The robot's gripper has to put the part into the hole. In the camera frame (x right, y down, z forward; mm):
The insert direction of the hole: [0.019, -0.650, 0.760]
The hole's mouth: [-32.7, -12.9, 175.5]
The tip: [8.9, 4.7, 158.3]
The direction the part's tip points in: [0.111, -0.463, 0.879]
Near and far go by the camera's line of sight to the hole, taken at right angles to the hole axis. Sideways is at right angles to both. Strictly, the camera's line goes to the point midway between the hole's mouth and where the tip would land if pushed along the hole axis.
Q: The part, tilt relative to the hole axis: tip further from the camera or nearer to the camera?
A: further
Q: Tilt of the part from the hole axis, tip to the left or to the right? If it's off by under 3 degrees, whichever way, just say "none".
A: right
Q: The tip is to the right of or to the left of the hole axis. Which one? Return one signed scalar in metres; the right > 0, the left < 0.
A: 0.042
